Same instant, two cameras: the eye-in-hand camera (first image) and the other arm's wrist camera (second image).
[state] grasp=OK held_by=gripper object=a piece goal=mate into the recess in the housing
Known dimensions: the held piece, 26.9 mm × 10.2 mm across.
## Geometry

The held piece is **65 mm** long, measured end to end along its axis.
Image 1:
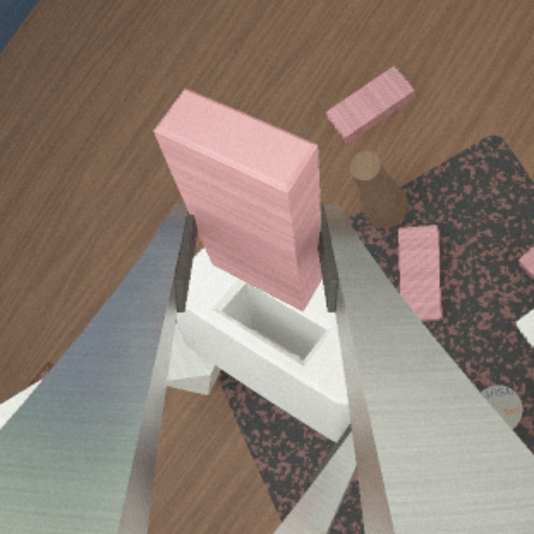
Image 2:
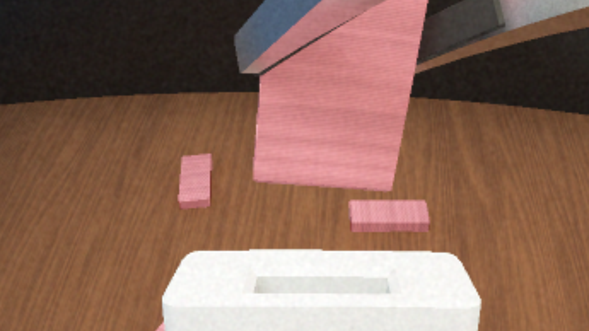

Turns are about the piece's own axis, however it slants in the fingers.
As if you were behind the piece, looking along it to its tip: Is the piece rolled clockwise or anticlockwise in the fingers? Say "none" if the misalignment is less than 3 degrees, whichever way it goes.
Clockwise
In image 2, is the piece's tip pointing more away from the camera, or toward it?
Away
